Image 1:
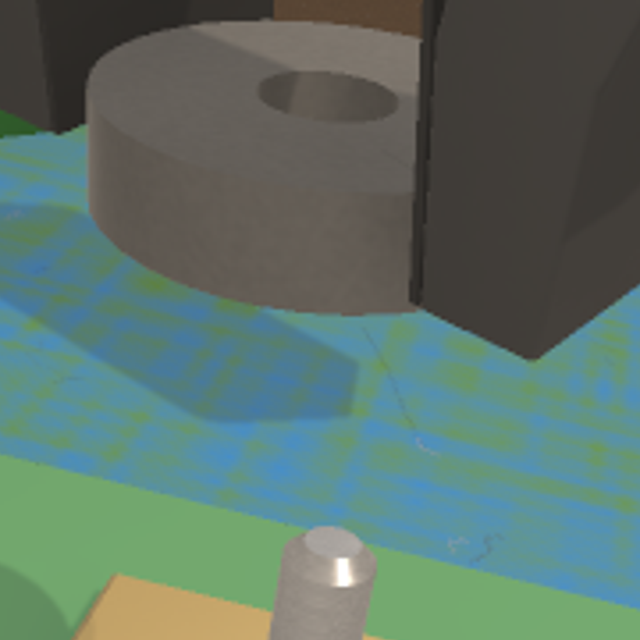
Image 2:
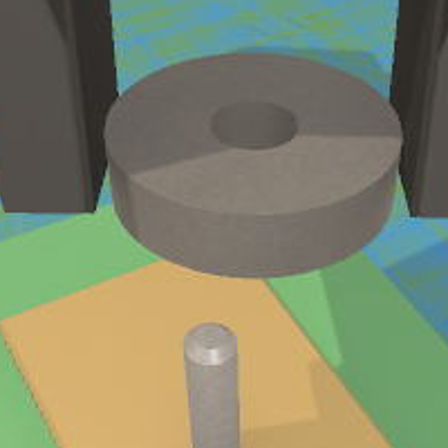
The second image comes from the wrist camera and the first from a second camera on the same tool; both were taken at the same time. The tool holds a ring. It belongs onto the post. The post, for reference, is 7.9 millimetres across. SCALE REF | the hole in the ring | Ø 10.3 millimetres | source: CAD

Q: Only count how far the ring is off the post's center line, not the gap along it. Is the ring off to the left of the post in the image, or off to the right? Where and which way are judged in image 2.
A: It's off to the right.
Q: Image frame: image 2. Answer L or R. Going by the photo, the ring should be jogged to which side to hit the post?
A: L
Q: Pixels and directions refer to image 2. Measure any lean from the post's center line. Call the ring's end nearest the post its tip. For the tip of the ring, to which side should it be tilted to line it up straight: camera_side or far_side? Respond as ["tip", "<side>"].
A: ["tip", "far_side"]
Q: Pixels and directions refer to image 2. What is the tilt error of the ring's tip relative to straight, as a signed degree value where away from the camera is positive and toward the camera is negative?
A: -5°
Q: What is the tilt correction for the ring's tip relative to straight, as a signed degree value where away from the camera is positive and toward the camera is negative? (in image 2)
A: +5°
